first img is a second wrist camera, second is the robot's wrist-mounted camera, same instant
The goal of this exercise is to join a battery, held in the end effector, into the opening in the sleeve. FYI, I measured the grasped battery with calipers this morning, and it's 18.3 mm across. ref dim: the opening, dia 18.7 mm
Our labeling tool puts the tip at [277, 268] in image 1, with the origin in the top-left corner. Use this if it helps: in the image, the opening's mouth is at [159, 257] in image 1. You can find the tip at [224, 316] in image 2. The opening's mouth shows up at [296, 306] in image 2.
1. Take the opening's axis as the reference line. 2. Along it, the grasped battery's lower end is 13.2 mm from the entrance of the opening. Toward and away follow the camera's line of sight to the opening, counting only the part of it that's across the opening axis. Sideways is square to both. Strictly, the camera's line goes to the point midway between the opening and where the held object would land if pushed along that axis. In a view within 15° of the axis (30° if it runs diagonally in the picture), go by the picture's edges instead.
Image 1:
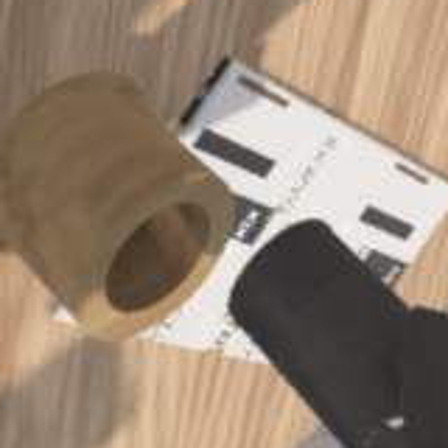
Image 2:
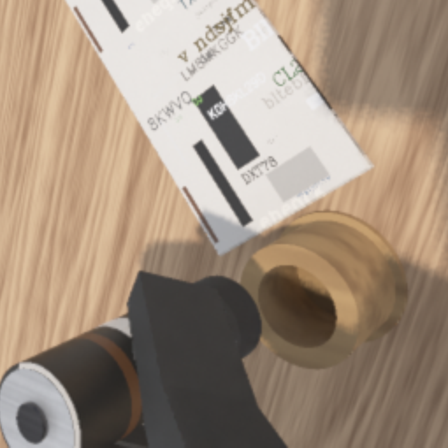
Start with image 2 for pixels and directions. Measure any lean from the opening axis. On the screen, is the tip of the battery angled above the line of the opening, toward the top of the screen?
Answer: No

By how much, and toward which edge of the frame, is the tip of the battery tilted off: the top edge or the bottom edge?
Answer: 2.0° toward the bottom edge

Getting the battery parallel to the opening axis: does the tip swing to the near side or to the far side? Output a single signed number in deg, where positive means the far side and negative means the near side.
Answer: -5.0

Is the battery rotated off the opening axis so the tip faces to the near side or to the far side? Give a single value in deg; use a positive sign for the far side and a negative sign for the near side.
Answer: 5.0

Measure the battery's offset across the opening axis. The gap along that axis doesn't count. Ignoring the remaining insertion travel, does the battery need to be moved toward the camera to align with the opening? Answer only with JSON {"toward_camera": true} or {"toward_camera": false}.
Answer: {"toward_camera": true}

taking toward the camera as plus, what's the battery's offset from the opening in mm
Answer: -8.5 mm
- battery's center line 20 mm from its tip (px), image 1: [376, 375]
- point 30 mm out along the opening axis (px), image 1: [303, 402]
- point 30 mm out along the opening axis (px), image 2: [228, 355]
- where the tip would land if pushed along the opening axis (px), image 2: [252, 297]
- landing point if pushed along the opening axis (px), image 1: [217, 212]
